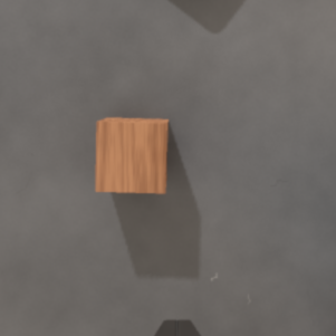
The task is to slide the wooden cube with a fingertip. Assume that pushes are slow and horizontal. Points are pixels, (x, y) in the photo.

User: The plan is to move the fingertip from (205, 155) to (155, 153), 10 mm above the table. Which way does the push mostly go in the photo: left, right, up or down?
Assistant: left

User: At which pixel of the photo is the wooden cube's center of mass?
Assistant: (134, 152)

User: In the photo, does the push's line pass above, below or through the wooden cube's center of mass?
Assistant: Through it

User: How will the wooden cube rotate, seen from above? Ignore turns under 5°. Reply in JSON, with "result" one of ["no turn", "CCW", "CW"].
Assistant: {"result": "no turn"}
